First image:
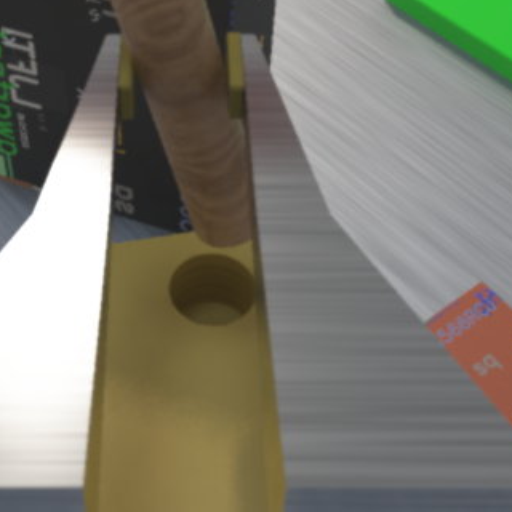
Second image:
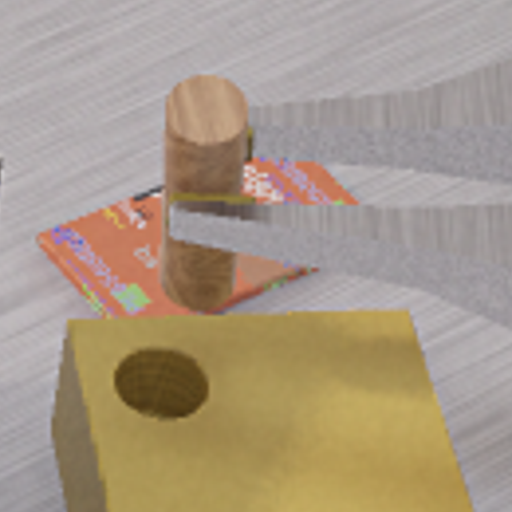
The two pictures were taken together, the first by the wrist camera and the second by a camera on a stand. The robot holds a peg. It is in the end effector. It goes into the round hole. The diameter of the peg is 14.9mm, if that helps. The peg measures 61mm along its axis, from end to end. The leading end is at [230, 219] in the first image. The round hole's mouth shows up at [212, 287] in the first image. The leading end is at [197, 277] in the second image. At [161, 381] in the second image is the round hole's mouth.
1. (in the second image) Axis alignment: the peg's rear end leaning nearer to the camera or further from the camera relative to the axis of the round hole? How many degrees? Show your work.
If it were straight, the peg would be seen about 45° from end-on
It's seen about 30° from end-on
Its rear end leans 45 - 30 = 15° nearer to the camera, so its leading end points further from the camera
So: nearer, 15 degrees
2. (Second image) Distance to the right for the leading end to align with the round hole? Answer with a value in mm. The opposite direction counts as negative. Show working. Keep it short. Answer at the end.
Leading end at [197, 277], round hole at [161, 381]
Gap along the axis ≈ 27.7 mm
Pushed straight in, it lands at [179, 373]
Its miss has a component of 16.5 px to the right
Scale that way ≈ 5.04 px/mm
Offset = 16.5 / 5.04 = 3.3 mm
So: -3.3
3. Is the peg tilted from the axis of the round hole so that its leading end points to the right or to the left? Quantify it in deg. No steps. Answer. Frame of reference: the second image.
right, 4 degrees
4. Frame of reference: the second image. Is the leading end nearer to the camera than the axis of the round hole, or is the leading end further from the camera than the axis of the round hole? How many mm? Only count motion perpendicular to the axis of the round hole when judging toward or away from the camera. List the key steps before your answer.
The second image: leading end at [197, 277], round hole at [161, 381]
The first image: leading end at [230, 219], round hole at [212, 287]
Let g be the gap along the axis, d the offset away from the second image's camera, and s the offset to the right in the second image
s ≈ 3.3 mm
In the second image it looks 21.3 mm out along the axis: 0.69 g + 0.73 d = 21.3
In the first image it looks 3.0 mm across the axis (right is positive): 1.0 d - 0.07 s = 3.0
Solving: g = 27.5 mm, d = 3.2 mm
So: further, 3.2 mm
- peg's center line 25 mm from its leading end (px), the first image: [199, 124]
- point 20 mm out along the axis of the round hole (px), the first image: [214, 229]
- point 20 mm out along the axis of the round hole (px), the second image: [173, 313]
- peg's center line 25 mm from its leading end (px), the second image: [201, 212]
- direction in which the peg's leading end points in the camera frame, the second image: [0.11, 0.55, 0.83]
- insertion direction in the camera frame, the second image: [-0.02, 0.74, 0.67]
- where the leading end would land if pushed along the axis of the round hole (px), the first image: [225, 301]
